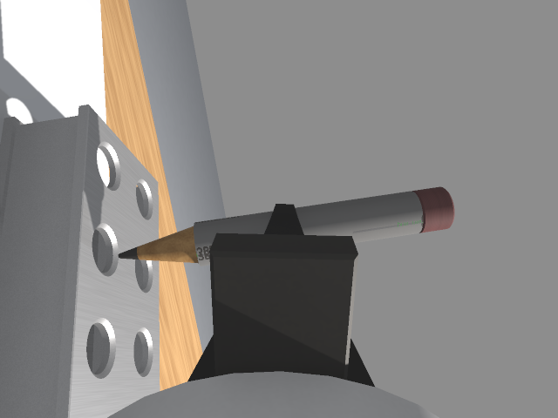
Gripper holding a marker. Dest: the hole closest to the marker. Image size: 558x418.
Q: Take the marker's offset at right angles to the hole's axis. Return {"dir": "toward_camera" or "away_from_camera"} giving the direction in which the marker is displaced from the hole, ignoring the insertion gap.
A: {"dir": "toward_camera"}
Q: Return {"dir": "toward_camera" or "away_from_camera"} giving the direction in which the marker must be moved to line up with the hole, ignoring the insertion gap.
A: {"dir": "away_from_camera"}
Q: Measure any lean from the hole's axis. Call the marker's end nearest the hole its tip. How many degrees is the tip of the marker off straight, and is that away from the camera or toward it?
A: 7.3°, toward the camera
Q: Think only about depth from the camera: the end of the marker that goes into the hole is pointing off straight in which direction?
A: Toward the camera
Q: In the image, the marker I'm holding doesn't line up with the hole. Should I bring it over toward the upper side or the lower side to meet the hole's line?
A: upper
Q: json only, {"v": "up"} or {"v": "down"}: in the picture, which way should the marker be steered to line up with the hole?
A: {"v": "up"}
